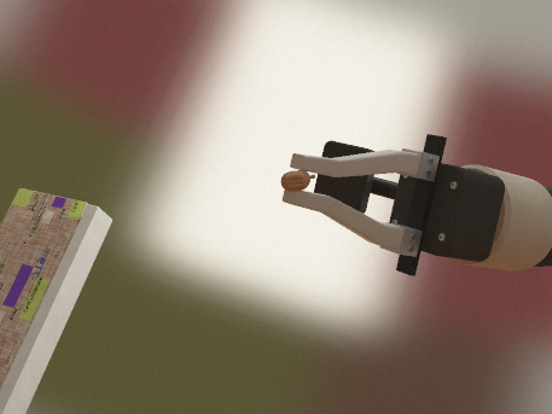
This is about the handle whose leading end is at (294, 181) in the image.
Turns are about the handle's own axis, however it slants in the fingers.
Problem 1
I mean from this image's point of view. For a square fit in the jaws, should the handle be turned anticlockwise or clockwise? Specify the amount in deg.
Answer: 18.3° clockwise
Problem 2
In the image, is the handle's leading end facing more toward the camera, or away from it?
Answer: toward
